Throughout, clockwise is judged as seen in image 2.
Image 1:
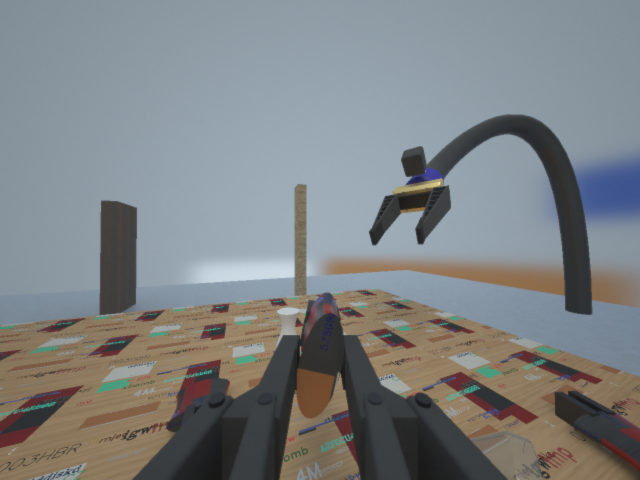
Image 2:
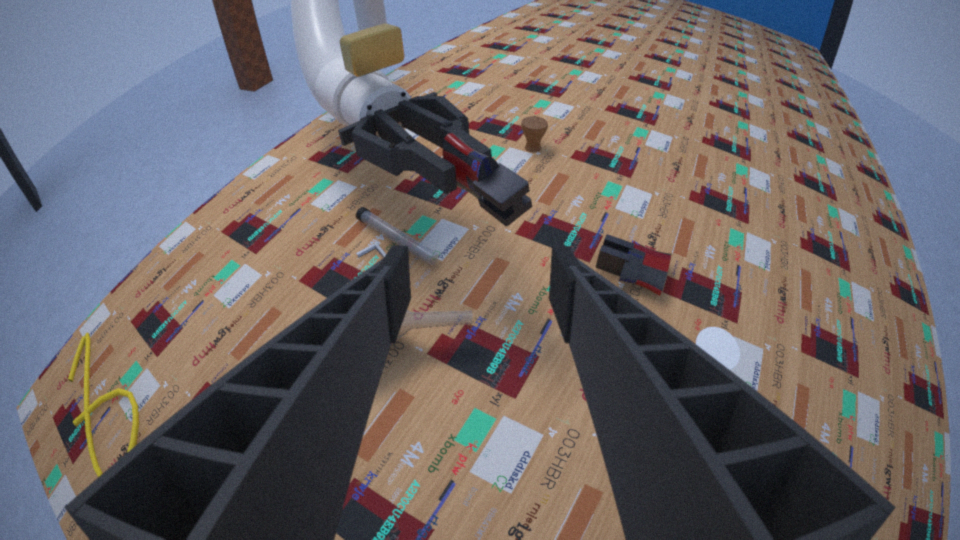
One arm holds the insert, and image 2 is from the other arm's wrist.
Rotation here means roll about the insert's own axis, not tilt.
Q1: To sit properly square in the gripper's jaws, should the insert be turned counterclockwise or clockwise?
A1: clockwise

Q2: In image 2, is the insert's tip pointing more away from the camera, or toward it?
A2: toward

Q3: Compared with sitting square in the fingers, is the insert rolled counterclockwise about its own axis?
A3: yes

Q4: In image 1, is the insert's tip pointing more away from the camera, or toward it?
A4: away
